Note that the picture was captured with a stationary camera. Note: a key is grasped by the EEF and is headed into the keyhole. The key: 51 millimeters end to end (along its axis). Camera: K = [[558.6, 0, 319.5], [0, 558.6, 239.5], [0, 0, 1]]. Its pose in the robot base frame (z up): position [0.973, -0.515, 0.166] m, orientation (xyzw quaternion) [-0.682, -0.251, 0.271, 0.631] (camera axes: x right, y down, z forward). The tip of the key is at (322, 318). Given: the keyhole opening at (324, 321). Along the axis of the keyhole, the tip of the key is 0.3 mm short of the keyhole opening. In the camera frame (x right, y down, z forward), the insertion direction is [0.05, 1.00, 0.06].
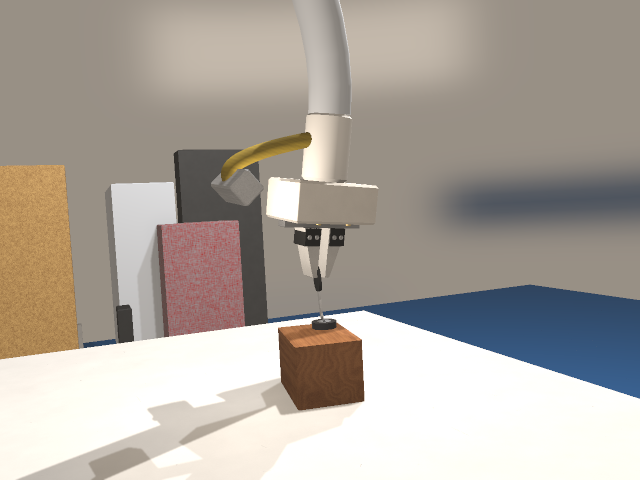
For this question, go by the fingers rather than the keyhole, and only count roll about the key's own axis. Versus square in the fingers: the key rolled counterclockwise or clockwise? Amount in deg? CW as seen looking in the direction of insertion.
Can't tell exactly from this view: probably between 76 deg clockwise and 12 deg clockwise. A closer look or another angle would help.
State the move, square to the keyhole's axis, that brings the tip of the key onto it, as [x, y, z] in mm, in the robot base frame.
[7.5, -5.4, 0.0]
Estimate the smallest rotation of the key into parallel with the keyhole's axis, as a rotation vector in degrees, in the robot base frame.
[0, 6, 0]
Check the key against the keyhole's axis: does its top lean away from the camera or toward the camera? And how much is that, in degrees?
Hard to tell from this view: probably between 9 deg toward and 20 deg away. A closer look or another angle would help.
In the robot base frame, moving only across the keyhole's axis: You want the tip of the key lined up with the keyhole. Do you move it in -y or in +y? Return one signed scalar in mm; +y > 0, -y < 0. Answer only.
-5
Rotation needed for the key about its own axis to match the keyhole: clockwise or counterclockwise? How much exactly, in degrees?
Unclear from this view: somewhere between 55 deg clockwise and 10 deg counterclockwise. I'd look again from closer, or from another side.
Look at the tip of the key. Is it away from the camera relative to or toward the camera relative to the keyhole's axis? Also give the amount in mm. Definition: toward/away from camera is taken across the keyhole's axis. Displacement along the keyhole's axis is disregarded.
Unclear from this view: probably between 4 mm toward and 16 mm away. I'd look again from closer, or from another side.
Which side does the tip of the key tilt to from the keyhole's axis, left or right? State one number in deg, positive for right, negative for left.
4
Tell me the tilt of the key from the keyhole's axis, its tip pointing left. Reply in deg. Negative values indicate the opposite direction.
-4
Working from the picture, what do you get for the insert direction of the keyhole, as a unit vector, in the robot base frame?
[0.00, 0.00, -1.00]
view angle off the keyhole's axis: 78 deg
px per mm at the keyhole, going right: 1.1
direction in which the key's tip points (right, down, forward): [0.12, 0.99, -0.02]
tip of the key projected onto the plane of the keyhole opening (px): (322, 319)
